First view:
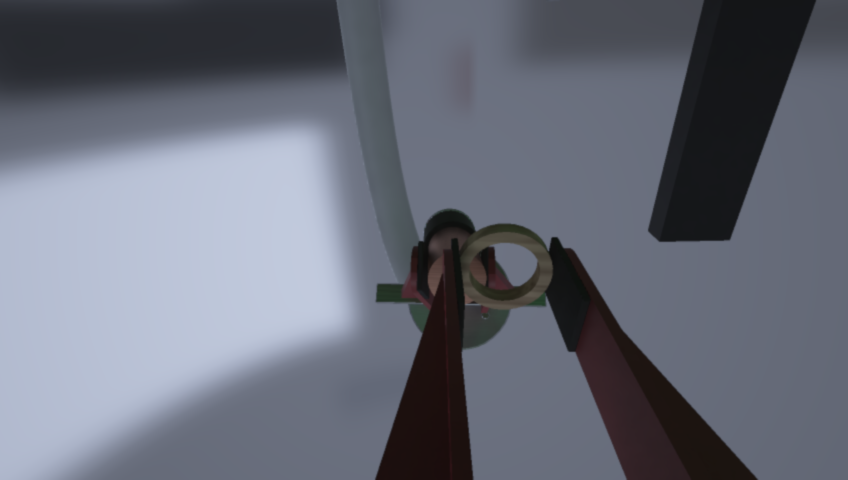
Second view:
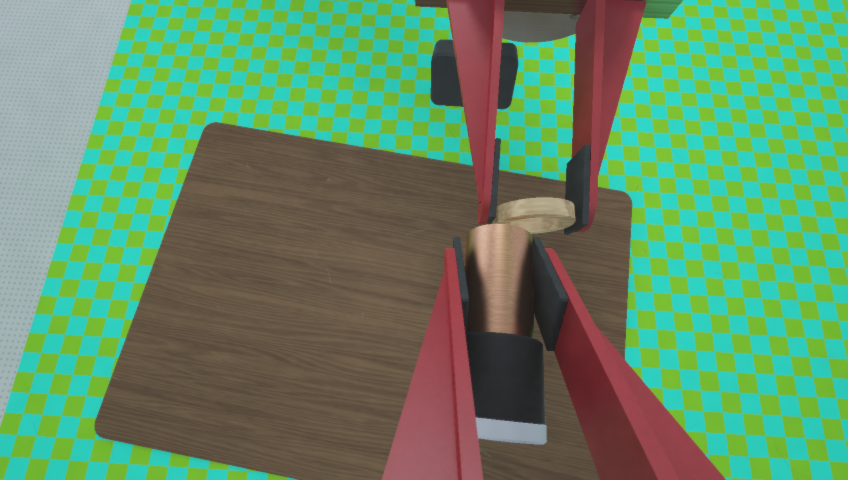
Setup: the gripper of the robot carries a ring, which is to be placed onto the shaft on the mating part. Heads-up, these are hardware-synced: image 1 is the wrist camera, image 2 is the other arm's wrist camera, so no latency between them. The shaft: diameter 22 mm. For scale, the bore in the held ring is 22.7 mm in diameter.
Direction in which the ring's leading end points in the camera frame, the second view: [0.01, 0.98, -0.21]
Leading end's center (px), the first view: (502, 262)
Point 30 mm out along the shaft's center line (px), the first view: (463, 319)
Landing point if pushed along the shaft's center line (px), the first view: (496, 251)

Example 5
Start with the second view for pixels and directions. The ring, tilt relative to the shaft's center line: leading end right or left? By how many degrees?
3° right

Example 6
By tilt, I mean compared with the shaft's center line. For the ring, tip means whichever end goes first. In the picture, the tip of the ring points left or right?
right

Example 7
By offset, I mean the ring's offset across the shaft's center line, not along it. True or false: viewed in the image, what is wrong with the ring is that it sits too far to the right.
True
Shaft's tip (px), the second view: (498, 238)
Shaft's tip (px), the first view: (457, 279)
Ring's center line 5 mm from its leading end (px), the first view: (503, 271)
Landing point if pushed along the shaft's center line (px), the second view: (533, 254)
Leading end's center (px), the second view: (532, 225)
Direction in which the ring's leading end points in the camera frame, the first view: [0.11, -0.50, 0.86]
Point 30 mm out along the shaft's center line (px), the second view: (500, 165)

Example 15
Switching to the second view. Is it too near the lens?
No

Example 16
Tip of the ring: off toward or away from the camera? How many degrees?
Away, 13°
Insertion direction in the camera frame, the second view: [-0.10, 0.91, -0.40]

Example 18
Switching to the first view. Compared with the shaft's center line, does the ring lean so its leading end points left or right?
Right

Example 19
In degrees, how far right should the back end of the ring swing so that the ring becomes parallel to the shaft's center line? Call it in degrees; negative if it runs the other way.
+9
